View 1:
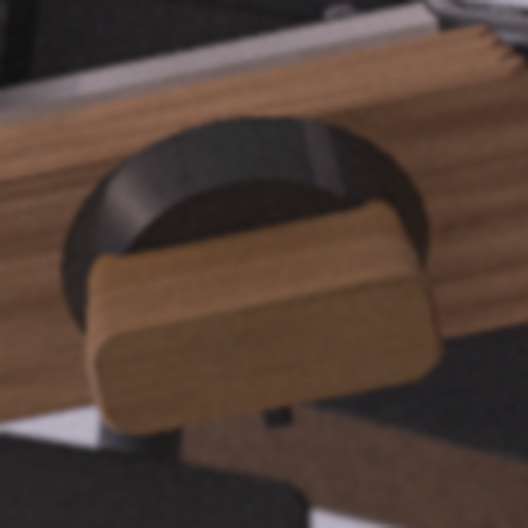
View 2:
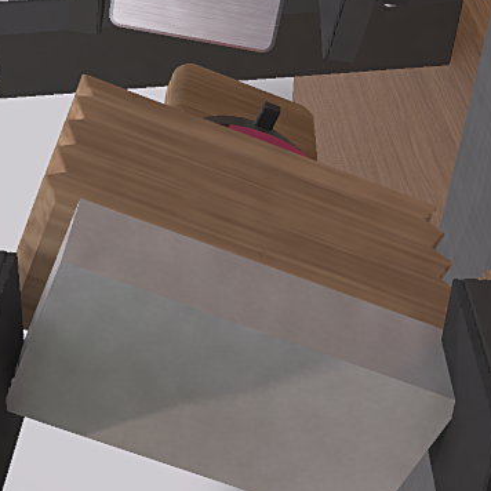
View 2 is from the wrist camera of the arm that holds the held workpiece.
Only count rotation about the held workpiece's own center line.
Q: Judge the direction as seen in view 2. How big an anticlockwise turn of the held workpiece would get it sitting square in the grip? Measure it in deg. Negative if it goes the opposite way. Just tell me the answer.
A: 20
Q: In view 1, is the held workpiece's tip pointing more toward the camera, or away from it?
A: Toward
